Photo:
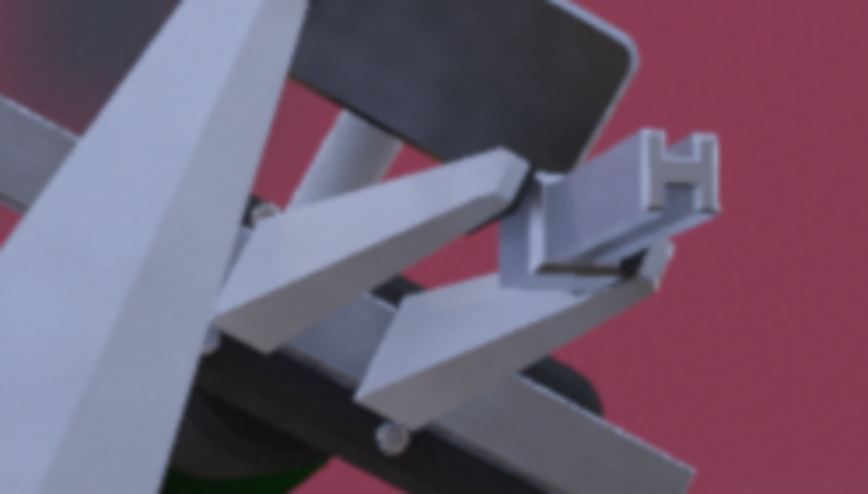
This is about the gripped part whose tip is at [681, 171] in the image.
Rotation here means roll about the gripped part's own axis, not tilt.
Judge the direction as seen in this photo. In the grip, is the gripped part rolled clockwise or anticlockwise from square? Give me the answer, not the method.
anticlockwise

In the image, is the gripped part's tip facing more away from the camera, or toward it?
toward

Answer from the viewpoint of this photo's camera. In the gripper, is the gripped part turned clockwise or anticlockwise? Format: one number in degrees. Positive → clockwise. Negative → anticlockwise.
-25
